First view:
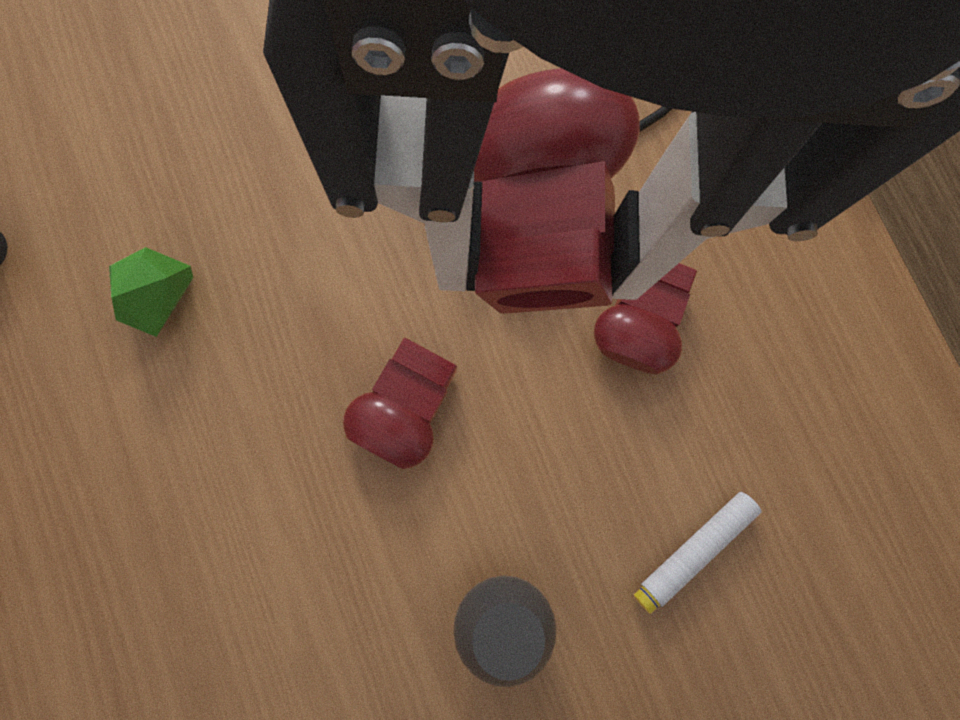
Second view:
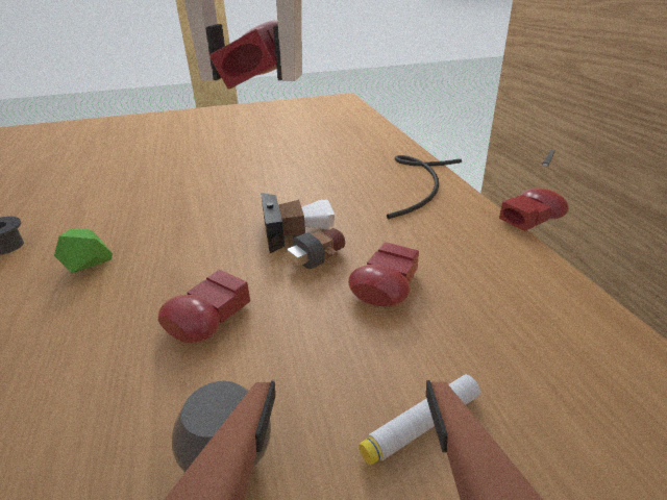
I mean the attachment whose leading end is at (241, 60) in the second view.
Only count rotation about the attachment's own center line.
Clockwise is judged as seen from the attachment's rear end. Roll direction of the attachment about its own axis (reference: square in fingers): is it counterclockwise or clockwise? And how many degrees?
24.4° clockwise

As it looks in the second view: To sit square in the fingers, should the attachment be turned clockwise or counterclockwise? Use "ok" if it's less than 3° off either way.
Clockwise

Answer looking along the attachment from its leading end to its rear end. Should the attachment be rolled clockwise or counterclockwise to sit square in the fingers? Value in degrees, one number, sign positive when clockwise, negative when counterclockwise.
24.4
